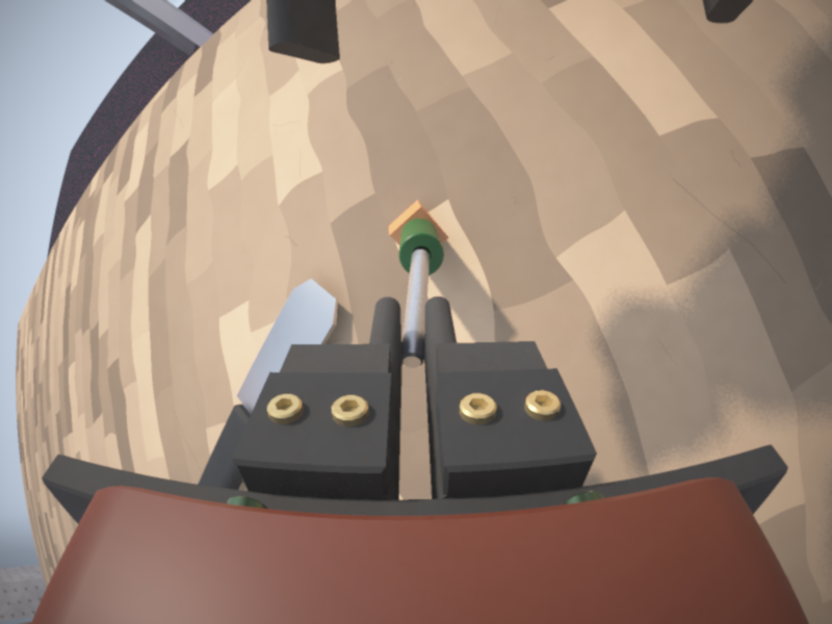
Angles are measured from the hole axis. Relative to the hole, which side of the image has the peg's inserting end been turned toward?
Right
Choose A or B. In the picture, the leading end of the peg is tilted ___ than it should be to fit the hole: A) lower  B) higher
B
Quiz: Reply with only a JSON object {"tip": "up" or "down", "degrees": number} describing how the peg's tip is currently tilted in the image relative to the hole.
{"tip": "up", "degrees": 21}
